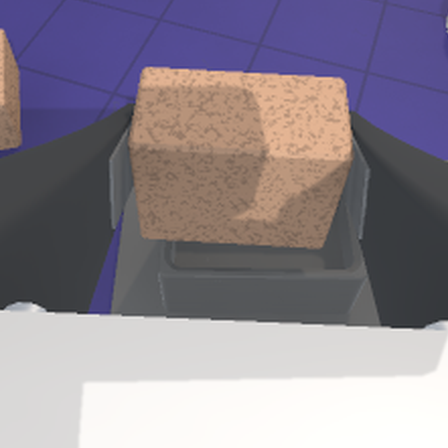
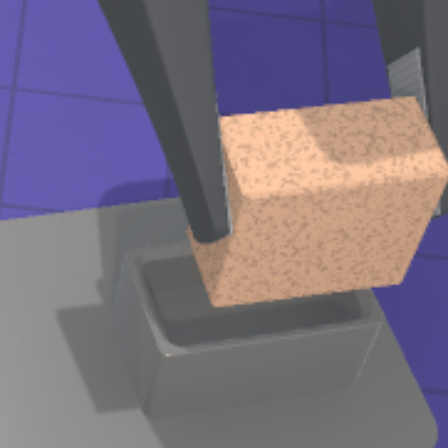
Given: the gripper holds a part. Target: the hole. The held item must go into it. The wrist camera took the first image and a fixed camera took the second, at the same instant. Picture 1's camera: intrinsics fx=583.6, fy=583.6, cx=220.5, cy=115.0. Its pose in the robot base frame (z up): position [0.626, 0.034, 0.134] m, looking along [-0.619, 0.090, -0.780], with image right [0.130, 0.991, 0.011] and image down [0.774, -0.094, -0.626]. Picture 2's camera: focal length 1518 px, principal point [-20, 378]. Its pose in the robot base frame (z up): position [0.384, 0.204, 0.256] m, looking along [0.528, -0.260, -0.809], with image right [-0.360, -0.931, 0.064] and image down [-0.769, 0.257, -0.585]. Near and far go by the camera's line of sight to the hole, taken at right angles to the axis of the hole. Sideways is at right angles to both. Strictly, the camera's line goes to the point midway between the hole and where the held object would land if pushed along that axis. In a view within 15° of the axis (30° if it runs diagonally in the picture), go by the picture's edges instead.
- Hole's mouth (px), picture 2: [253, 285]
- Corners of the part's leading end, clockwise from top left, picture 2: [189, 233], [367, 212], [397, 283], [214, 306]
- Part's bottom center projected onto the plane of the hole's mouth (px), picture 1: [232, 220]
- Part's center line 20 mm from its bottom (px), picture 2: [314, 198]
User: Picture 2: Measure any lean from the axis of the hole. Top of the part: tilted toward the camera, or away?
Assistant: Toward
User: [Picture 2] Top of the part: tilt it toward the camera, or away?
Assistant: Away
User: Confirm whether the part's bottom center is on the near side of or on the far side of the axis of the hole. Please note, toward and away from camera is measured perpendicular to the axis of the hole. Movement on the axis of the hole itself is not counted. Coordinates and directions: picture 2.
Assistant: Far side
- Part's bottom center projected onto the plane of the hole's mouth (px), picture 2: [284, 280]
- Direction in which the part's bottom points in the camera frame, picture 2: [-0.05, 0.56, 0.83]
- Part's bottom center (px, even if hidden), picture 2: [293, 258]
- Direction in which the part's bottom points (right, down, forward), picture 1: [-0.03, 0.65, 0.76]
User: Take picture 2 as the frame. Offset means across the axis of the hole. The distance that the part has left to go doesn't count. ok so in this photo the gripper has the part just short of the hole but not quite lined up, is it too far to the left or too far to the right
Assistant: too far to the right
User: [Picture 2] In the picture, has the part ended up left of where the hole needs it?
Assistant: No
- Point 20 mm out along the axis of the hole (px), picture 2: [273, 225]
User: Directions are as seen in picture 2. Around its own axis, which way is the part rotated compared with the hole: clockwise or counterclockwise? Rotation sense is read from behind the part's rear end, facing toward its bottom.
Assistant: Clockwise
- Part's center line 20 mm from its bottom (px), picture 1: [238, 157]
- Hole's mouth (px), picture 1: [261, 220]
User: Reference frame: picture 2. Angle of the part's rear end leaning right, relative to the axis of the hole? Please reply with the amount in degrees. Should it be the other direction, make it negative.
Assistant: 0
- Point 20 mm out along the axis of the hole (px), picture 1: [267, 178]
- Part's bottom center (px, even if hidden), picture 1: [233, 205]
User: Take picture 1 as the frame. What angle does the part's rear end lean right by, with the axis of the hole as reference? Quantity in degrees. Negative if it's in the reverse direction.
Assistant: +1
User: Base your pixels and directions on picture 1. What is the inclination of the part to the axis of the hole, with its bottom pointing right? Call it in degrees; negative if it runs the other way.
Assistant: -1
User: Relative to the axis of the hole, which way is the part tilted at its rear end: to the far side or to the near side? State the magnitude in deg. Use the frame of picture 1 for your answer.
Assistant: 2 deg to the far side
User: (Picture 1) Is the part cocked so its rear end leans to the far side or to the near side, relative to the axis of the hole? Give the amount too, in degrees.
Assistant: 2 deg to the far side
